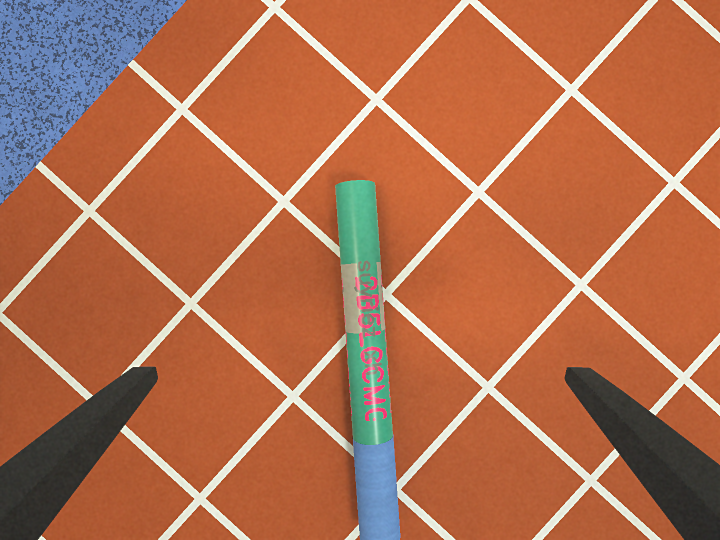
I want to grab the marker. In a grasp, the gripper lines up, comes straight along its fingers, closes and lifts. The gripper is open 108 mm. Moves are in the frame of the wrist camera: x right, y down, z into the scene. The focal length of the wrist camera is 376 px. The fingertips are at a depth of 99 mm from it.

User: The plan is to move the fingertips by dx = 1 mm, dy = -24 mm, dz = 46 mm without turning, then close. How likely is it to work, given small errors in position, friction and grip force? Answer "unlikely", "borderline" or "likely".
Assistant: borderline

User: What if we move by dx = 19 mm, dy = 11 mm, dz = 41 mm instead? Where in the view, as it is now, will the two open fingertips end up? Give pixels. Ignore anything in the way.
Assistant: [266, 371] and [556, 372]

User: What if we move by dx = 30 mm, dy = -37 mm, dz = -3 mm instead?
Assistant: [266, 231] and [686, 231]

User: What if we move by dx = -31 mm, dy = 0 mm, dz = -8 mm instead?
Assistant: [10, 381] and [454, 382]
